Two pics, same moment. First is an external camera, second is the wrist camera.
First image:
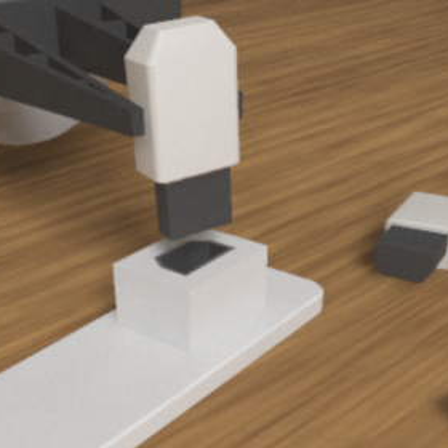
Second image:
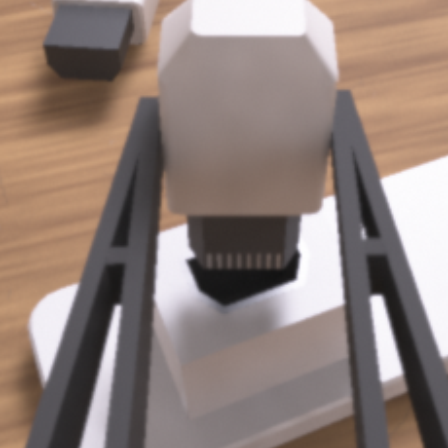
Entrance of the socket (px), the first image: (191, 255)
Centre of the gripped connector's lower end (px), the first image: (191, 225)
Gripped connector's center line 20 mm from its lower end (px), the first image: (186, 147)
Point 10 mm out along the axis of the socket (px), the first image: (190, 218)
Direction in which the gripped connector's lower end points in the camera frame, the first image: [0.08, 0.82, 0.57]
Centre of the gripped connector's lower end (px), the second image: (243, 241)
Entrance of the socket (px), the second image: (248, 267)
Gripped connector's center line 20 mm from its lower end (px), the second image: (245, 159)
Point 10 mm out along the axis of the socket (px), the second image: (246, 230)
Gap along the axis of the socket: 7.8 mm
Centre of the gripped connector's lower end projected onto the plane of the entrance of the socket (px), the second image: (245, 270)
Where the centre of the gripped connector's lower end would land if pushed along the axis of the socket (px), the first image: (192, 253)

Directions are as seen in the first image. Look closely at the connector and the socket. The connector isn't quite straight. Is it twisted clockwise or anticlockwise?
clockwise

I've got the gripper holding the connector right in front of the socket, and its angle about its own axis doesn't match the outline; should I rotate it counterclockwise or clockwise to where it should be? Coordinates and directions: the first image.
Rotate it 22° counterclockwise.

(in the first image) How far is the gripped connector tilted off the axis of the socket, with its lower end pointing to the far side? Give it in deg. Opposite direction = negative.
1

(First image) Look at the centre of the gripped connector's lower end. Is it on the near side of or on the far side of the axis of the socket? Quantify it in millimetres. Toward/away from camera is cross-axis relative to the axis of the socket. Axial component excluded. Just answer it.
0.8 mm to the far side

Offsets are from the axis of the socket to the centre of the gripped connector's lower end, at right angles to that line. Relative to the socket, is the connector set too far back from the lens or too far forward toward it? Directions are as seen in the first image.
Too far back from the lens, 0.8 mm.

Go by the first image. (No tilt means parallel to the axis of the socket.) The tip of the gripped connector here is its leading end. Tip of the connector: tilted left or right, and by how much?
Right by 2°

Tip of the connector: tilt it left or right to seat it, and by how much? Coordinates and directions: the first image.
Left by 2°

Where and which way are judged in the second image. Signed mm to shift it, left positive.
-0.6 mm

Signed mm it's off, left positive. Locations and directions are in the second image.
0.6 mm

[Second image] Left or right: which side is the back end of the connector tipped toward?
Right

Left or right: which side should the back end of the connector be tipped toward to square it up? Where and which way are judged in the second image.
Left
